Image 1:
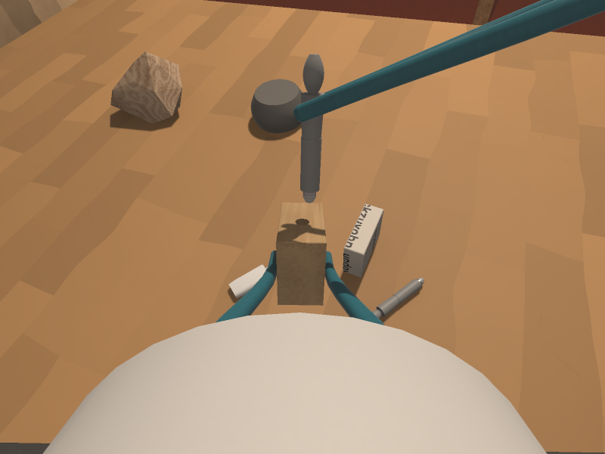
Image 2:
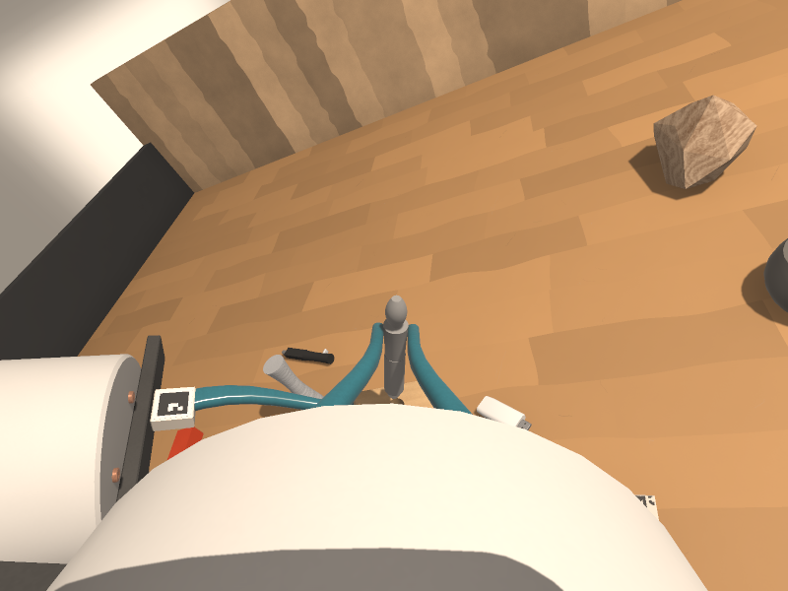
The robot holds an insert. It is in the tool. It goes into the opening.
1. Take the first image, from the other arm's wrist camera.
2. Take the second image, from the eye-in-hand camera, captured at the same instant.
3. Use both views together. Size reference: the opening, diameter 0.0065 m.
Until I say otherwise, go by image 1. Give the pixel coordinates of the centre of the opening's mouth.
(302, 221)

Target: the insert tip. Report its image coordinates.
(309, 201)

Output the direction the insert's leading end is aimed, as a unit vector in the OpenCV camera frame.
[-0.02, 0.87, 0.49]

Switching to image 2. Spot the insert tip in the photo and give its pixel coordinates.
(393, 395)

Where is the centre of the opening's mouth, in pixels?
(397, 404)

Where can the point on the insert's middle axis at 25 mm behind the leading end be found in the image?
(394, 358)

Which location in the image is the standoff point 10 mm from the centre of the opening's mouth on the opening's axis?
(397, 390)

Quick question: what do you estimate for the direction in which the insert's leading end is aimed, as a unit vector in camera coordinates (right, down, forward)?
[-0.01, 0.72, 0.69]

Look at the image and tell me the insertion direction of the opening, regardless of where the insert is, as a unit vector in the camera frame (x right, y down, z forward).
[-0.02, 0.73, 0.68]

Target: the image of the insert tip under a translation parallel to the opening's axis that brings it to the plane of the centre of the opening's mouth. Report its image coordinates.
(393, 410)

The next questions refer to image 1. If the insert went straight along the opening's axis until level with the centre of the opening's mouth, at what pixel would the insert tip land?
(308, 224)

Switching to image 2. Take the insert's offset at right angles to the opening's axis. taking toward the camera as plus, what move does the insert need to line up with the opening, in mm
-3.5 mm

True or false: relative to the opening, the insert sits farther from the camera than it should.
False

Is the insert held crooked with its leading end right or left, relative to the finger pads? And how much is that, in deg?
0°

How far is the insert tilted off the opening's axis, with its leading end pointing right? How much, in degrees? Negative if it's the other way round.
0
